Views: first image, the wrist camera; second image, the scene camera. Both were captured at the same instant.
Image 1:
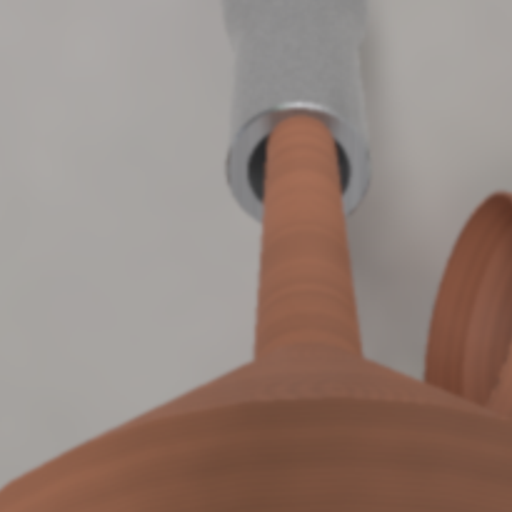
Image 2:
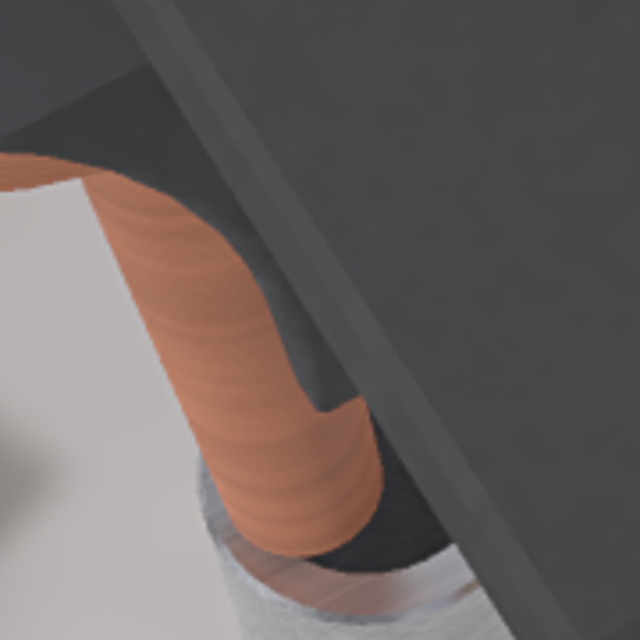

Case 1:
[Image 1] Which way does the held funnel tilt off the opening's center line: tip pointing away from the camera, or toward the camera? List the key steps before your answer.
If it were straight, the held funnel would be seen about 29° from end-on
It's seen about 27° from end-on
Its tail end leans 29 - 27 = 2° toward the camera, so its tip points away from the camera
So: Away

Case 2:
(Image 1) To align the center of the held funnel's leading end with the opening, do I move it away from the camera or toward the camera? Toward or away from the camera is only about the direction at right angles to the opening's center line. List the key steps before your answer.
Image 1: tip at (301, 148), opening at (298, 173)
Image 2: tip at (303, 483), opening at (371, 460)
Let g be the gap along the axis, d the offset away from image 1's camera, and s the offset to the right in image 1
s ≈ 0.4 mm
In image 1 it looks -3.2 mm out along the axis: 0.51 g + 0.86 d = -3.2
In image 2 it looks -4.0 mm across the axis (right is positive): 0.96 d - 0.29 s = -4.0
Solving: g = 0.5 mm, d = -4.0 mm
So: Away

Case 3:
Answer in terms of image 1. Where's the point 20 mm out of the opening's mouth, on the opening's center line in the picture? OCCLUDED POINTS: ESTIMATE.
(300, 259)

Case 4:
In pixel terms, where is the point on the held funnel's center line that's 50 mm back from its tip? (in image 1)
(309, 398)

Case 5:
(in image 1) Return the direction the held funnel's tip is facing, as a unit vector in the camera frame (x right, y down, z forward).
[-0.04, -0.69, 0.72]

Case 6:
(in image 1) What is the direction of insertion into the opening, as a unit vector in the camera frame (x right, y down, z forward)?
[-0.03, -0.71, 0.70]

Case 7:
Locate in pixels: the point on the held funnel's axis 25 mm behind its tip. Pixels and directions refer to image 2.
(229, 268)

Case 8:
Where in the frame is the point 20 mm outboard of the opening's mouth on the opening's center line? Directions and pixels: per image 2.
(332, 285)

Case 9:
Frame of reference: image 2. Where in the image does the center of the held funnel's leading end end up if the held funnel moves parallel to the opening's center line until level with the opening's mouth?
(304, 488)

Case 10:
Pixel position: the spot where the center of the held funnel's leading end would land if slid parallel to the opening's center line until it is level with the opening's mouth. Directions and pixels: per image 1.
(301, 145)

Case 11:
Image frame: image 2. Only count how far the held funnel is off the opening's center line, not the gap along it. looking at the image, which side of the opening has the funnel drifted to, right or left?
left

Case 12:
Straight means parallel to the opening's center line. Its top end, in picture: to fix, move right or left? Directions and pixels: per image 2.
right

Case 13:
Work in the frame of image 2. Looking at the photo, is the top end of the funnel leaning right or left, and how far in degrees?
Left, 2°
